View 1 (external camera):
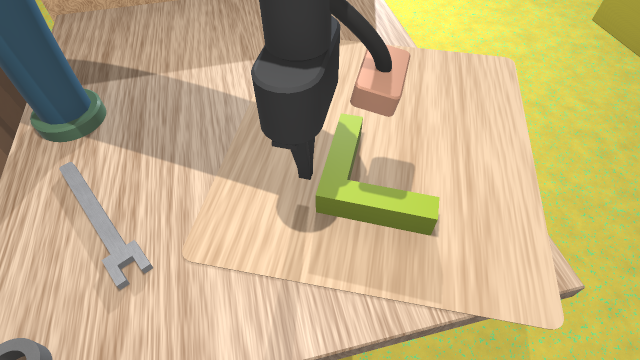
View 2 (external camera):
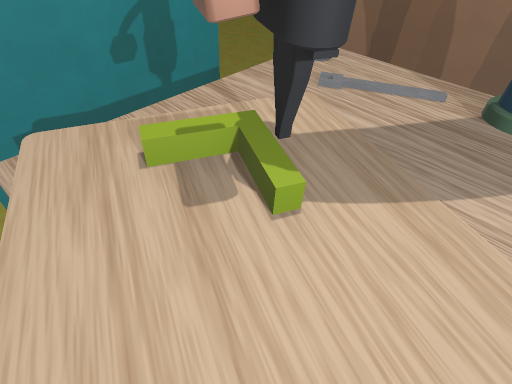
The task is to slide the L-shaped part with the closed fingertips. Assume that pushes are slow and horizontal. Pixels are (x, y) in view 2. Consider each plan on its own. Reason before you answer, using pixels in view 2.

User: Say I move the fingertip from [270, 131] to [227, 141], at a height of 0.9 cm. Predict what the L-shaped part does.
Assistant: Center of mass: [230, 148]
Looking along the push, its line passes 2.5 cm right of the center of mass.
Pushing on the right turns it counterclockwise.
Answer: It slides, and turns counterclockwise by about 20° (seen from above).

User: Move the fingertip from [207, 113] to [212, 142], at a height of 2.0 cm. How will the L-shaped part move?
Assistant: Center of mass: [230, 148]
Looking along the push, its line passes 1.9 cm right of the center of mass.
Pushing on the right turns it counterclockwise.
Answer: It slides, and turns counterclockwise by about 10° (seen from above).
